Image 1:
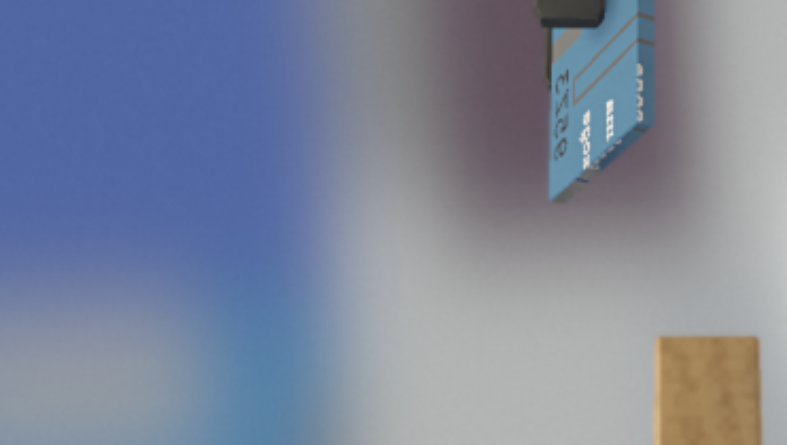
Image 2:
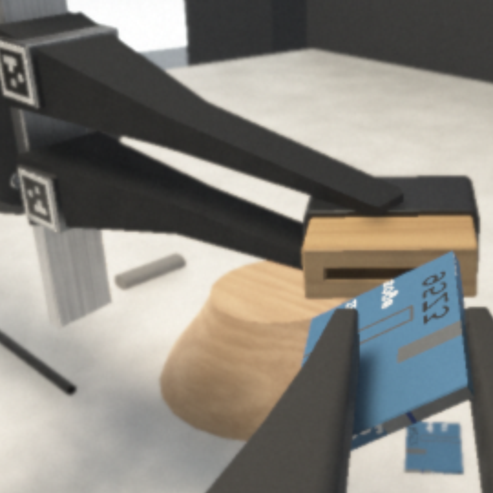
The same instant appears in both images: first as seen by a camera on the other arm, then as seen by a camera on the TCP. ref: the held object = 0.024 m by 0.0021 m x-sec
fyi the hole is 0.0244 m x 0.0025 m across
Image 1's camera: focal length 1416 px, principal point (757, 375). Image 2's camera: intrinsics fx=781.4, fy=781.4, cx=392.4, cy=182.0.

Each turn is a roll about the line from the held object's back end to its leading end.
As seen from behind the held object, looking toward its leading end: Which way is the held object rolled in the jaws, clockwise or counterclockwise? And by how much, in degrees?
28° counterclockwise
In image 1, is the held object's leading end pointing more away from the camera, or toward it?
toward
